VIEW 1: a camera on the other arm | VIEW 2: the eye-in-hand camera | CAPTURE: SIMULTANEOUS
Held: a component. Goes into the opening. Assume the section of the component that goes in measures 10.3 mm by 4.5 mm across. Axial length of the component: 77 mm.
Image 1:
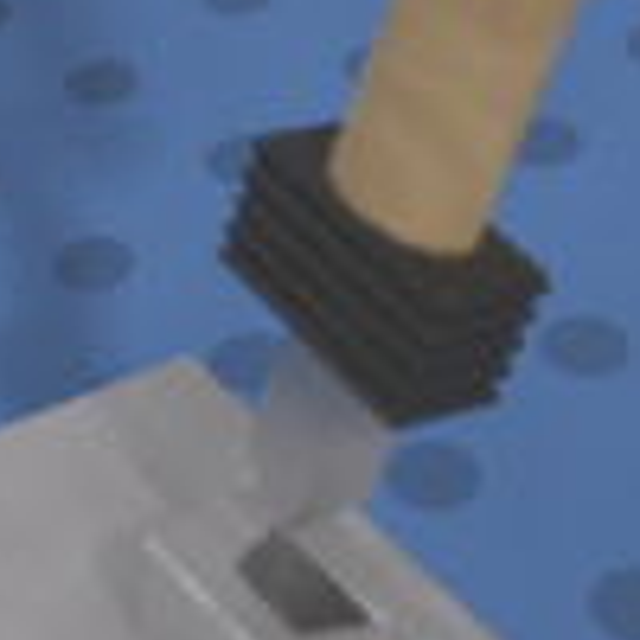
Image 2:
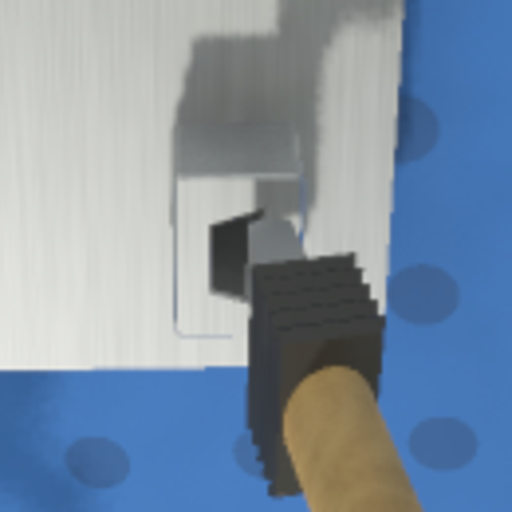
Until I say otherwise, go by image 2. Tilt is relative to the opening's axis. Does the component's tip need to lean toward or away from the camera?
It needs to lean away from the camera.
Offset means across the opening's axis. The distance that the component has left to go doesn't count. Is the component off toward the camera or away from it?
toward
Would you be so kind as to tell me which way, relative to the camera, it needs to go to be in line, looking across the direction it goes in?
Away from the camera
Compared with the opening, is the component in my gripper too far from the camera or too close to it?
It's too close to the camera.
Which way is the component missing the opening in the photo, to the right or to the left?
It's missing it to the right.
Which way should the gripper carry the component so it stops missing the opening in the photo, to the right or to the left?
It should carry it to the left.
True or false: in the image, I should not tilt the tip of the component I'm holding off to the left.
True
